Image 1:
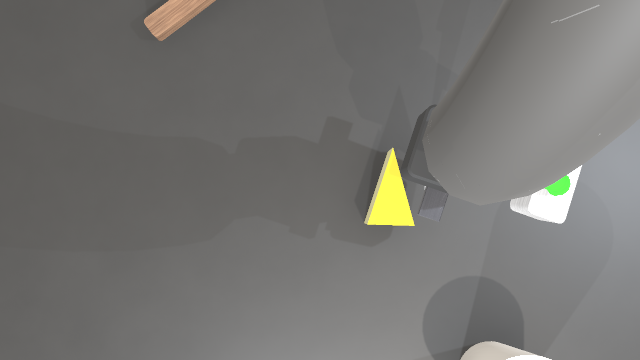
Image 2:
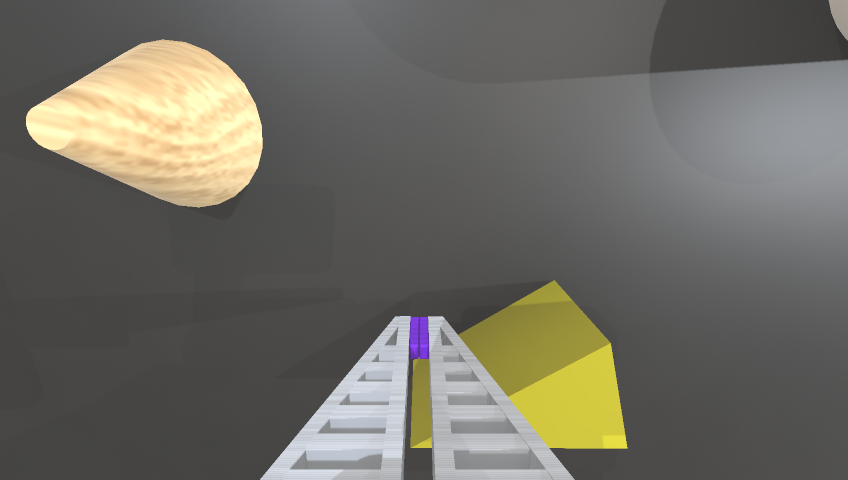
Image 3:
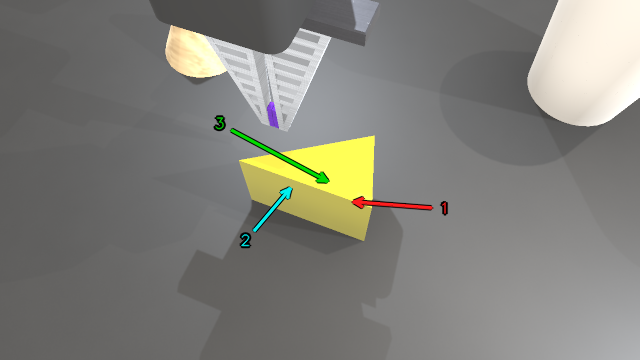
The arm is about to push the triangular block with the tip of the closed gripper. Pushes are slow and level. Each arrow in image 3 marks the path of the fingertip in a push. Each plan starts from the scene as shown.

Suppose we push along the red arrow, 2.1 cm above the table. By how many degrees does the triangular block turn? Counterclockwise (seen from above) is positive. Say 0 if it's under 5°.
-16

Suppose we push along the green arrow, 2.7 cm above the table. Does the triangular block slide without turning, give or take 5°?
No.
